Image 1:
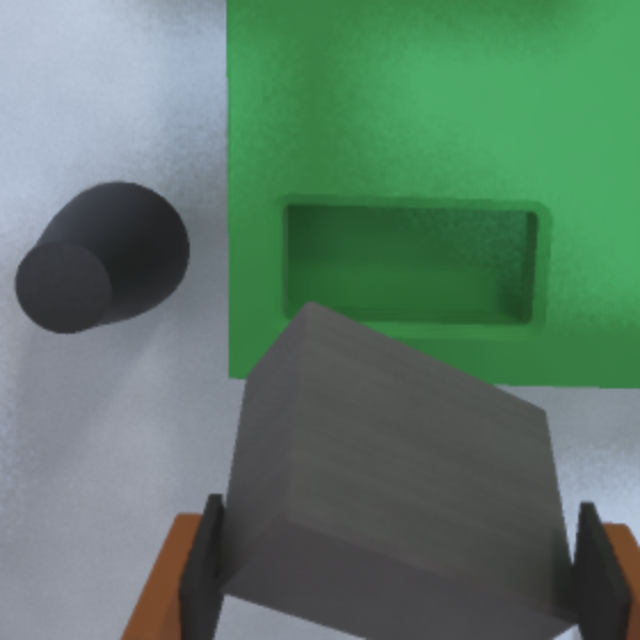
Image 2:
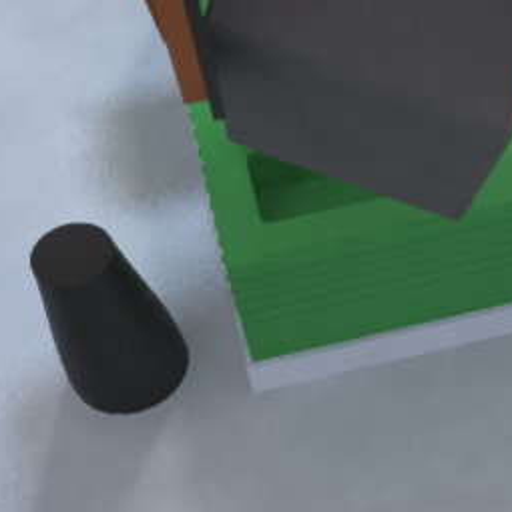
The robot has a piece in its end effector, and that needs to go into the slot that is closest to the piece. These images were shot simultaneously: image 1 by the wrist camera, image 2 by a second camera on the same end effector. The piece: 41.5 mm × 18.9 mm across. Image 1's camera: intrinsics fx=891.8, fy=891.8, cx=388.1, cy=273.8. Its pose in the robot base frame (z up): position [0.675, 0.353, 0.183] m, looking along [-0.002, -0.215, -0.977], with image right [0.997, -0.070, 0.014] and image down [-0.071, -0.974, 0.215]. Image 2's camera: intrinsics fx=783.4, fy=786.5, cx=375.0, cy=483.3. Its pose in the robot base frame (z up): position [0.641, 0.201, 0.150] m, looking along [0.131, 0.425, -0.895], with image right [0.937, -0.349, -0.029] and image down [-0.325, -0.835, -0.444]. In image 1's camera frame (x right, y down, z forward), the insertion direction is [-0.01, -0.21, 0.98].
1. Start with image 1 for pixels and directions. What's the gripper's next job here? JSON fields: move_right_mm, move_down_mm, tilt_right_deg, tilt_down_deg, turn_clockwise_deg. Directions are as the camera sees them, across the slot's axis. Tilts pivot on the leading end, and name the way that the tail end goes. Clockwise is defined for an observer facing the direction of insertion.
{"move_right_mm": 2.1, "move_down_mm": -14.6, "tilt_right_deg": 1, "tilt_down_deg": -28, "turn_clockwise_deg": -31}

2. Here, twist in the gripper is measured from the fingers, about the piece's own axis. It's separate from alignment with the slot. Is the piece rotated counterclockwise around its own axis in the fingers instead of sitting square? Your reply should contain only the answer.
No

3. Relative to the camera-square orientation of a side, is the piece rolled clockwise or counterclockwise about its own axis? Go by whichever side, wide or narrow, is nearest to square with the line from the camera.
Clockwise

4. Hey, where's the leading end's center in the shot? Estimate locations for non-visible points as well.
(398, 391)

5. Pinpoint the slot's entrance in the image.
(409, 268)

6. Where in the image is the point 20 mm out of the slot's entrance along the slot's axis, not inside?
(414, 297)

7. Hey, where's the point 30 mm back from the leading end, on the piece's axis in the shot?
(400, 575)

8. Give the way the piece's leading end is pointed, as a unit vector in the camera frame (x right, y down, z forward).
[0.00, -0.65, 0.76]

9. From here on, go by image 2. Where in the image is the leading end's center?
(361, 131)

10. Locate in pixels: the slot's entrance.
(355, 158)

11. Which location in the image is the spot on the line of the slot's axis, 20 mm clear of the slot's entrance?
(349, 65)

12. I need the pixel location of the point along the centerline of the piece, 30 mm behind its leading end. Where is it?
(378, 31)

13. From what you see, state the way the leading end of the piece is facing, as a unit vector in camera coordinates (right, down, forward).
[-0.09, -0.02, 1.00]

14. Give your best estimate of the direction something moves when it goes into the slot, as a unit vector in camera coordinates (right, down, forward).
[0.03, 0.44, 0.90]

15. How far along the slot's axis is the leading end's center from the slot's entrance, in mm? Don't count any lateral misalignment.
18.4 mm

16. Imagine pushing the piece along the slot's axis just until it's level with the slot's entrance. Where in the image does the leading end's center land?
(365, 213)

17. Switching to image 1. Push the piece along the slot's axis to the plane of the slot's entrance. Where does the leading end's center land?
(396, 353)
